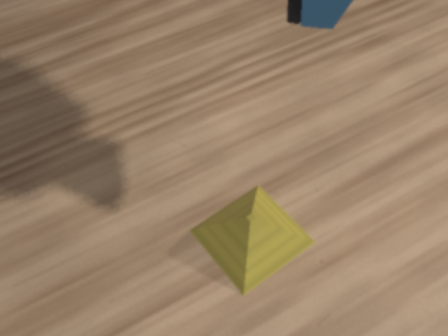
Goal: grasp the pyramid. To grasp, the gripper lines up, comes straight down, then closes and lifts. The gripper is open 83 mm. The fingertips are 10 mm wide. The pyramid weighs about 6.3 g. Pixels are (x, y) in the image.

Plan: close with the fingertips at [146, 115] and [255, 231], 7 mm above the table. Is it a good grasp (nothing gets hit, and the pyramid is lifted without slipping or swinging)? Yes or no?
No
